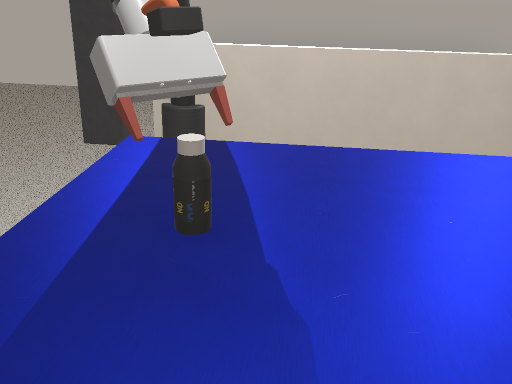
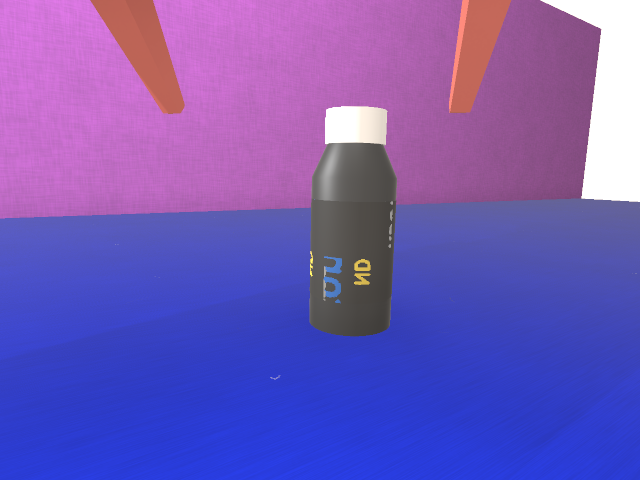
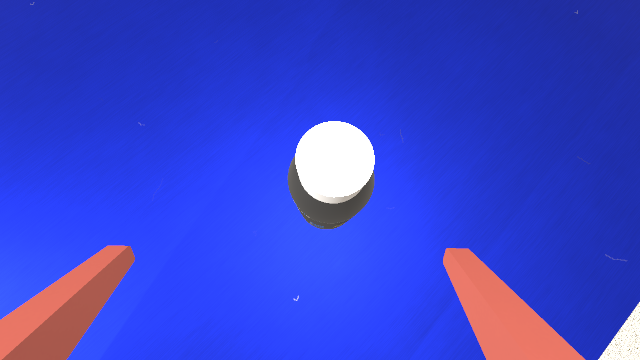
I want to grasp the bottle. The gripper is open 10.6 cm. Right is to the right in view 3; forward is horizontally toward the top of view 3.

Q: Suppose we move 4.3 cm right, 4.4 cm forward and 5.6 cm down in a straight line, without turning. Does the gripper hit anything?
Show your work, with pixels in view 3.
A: Path of the gripper's tip: (288, 253) to (377, 169)
Height above the table: 9.6 cm to 4.1 cm
After 7.1 cm, the body of the gripper hits the bottle at (333, 196).
Answer: Yes
